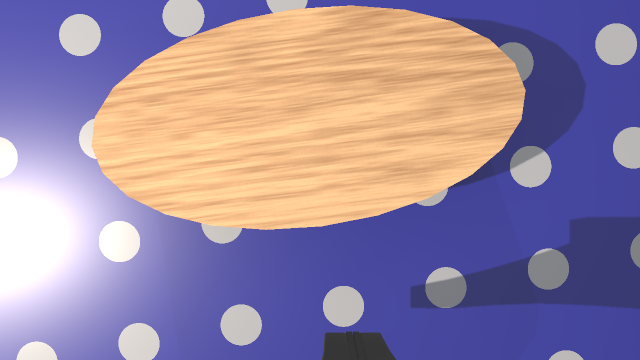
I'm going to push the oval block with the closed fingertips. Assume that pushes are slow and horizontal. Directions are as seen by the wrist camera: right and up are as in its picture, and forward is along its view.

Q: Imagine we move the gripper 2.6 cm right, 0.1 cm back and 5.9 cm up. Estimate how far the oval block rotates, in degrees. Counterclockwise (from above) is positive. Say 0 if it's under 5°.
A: 18

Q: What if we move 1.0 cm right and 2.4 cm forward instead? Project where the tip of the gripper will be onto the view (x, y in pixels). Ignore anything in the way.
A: (376, 318)

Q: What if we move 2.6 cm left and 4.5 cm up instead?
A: (268, 197)

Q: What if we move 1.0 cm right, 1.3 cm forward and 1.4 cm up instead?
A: (379, 287)

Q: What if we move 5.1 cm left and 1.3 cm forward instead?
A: (198, 329)
